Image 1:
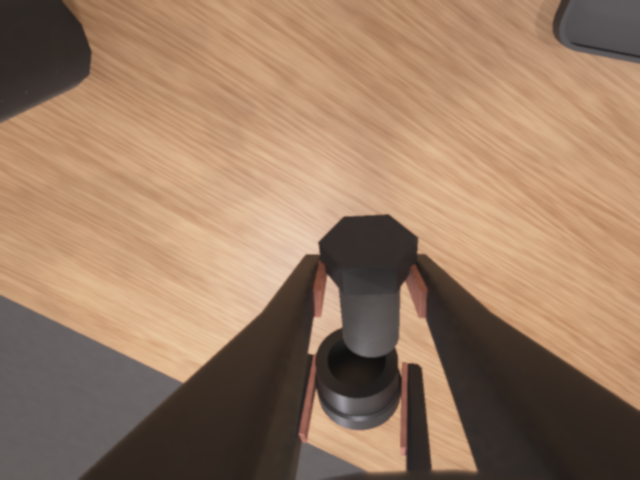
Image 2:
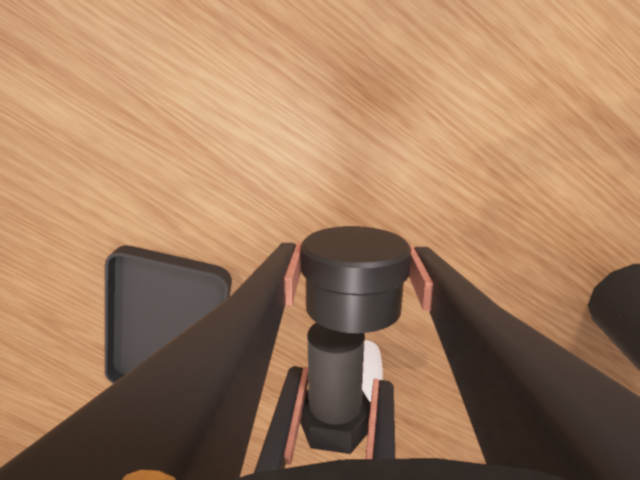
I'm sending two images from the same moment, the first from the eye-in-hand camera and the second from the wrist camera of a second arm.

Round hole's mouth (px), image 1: (356, 358)
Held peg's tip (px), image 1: (370, 333)
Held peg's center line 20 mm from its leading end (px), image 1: (369, 295)
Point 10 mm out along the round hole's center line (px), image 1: (355, 344)
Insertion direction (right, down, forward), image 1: [0.10, 0.76, 0.65]
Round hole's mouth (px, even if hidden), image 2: (353, 306)
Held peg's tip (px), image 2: (335, 334)
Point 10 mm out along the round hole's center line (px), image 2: (352, 331)
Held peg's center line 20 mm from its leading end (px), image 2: (335, 376)
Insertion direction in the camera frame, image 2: [0.00, -0.94, -0.35]
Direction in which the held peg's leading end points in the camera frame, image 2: [-0.01, -0.91, -0.41]
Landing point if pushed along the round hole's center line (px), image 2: (336, 302)
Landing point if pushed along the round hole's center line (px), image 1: (371, 354)
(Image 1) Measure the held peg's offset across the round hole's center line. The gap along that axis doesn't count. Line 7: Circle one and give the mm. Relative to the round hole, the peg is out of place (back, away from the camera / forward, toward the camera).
Back, away from the camera, 2.0 mm
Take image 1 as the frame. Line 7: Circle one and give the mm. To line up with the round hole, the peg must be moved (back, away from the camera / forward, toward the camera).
Forward, toward the camera, 2.0 mm
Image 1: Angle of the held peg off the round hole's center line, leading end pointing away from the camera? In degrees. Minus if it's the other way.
-4
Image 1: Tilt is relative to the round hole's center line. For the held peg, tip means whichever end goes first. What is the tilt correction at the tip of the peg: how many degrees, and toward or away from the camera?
4° away from the camera
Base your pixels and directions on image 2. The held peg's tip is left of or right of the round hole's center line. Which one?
Left
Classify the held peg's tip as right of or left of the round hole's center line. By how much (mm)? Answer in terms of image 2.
5.9 mm left
